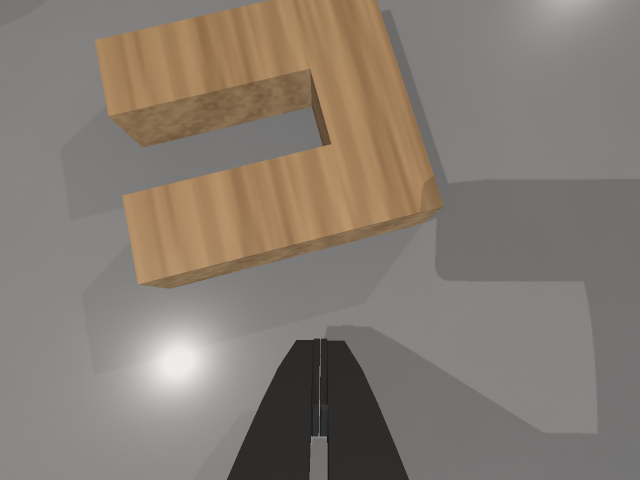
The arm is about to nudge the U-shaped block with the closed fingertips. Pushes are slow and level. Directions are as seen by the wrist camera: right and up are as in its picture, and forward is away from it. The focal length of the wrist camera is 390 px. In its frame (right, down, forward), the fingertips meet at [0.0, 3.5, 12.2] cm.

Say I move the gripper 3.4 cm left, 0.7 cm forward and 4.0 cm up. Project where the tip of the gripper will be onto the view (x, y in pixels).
[219, 225]

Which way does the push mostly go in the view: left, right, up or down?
up

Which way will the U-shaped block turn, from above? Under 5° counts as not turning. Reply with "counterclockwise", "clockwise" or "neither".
clockwise
